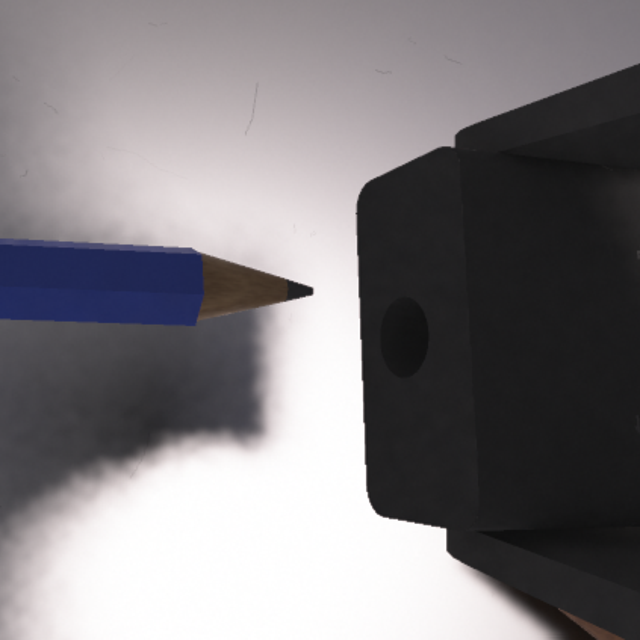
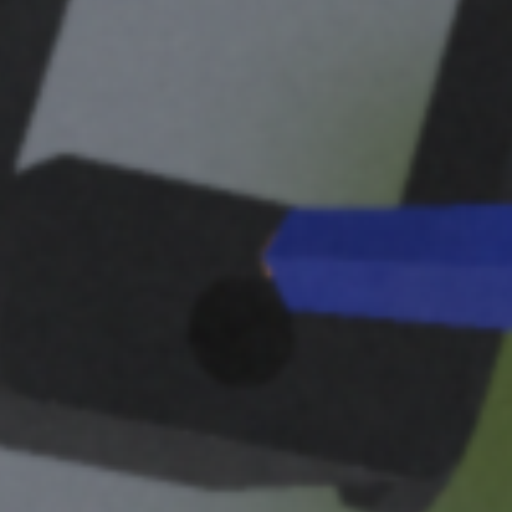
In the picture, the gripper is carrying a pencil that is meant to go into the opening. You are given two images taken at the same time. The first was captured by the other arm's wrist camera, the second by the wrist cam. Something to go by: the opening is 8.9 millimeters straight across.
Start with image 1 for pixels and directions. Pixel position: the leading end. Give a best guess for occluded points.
(312, 291)

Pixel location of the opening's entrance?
(403, 337)

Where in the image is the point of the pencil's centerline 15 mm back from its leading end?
(168, 285)

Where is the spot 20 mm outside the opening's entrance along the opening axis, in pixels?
(233, 329)

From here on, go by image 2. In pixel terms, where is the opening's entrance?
(241, 331)

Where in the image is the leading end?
(262, 256)

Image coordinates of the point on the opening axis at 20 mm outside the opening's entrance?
(334, 311)

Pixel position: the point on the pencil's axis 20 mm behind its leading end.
(356, 260)

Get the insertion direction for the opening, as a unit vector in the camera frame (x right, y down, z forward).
[-0.28, 0.16, 0.95]

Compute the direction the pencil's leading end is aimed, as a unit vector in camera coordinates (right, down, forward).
[-0.25, 0.05, 0.97]

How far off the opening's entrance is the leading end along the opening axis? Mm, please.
13.1 mm

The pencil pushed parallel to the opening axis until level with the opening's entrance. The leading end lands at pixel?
(205, 272)

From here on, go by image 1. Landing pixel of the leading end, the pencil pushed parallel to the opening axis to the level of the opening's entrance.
(424, 298)

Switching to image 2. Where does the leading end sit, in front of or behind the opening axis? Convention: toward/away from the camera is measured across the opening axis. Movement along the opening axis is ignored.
In front

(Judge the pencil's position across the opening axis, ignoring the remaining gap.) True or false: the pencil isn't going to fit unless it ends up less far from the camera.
False

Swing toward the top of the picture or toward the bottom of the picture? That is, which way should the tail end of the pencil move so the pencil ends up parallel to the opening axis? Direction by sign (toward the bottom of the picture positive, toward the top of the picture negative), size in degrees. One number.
-6

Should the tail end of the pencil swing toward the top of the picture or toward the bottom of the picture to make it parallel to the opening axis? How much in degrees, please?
6° up

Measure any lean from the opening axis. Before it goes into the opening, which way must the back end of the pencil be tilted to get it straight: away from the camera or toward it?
The back end must be tilted 3° away from the camera.

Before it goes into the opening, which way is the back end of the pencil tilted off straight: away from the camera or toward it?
The back end is tilted 3° toward the camera.
